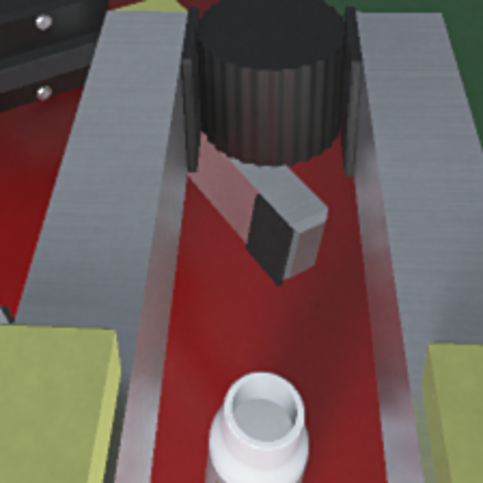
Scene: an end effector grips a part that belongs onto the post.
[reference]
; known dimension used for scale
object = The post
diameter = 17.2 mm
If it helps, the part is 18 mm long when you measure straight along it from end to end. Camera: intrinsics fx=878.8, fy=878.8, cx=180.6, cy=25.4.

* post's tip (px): x=264, y=409
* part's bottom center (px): x=270, y=120
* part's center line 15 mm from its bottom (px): x=270, y=42
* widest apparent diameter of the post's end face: 82 px
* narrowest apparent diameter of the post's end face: 75 px
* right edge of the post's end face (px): x=304, y=417
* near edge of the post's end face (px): x=259, y=448
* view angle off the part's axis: 51°
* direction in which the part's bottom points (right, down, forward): [0.05, 0.84, 0.54]
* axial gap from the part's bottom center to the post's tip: 82.6 mm
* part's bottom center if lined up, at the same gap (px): x=309, y=146
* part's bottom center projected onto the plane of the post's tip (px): x=237, y=384
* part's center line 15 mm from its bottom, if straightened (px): x=279, y=49

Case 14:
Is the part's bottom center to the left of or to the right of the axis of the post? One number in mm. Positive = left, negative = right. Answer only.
6.6

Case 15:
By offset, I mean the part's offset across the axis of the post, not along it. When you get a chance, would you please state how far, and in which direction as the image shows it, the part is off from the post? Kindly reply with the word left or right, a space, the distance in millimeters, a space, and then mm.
left 6.6 mm

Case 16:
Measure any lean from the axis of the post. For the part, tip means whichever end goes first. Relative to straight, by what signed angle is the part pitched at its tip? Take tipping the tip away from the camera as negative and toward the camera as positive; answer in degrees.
+6°

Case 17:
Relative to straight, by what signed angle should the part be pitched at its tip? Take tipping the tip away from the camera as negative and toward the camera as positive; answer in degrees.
-6°

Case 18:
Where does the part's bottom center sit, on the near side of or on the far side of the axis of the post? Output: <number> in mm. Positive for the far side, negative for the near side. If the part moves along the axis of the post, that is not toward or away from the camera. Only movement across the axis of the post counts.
4.3

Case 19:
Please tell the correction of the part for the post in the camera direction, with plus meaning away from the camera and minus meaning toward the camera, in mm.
-4.3 mm

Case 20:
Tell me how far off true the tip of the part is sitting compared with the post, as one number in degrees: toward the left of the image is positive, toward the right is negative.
-5°
